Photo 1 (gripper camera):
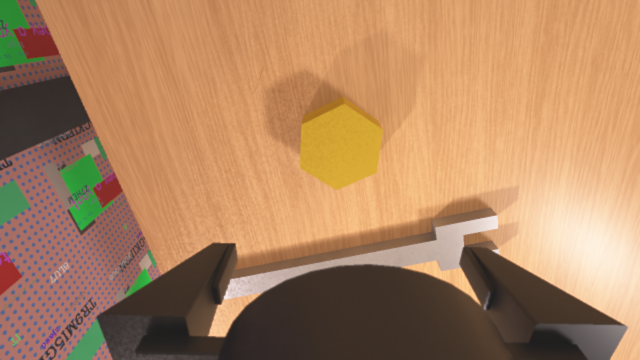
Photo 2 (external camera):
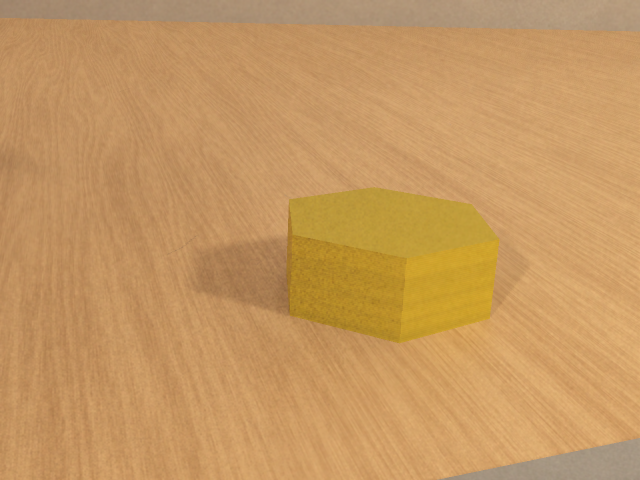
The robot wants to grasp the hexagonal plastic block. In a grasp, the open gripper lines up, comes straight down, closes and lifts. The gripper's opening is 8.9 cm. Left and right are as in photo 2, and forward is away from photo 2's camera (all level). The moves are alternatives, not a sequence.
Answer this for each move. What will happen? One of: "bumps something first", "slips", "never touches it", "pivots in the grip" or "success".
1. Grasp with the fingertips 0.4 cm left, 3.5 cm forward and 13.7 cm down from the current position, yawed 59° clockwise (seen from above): bumps something first
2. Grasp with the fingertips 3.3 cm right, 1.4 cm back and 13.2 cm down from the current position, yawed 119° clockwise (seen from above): slips
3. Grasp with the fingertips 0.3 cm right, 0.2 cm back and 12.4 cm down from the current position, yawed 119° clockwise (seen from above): success
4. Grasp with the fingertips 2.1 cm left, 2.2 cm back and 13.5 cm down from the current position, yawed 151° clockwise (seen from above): bumps something first
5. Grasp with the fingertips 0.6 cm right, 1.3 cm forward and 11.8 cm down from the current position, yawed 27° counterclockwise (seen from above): never touches it
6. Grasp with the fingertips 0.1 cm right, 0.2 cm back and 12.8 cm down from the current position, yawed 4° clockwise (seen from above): success
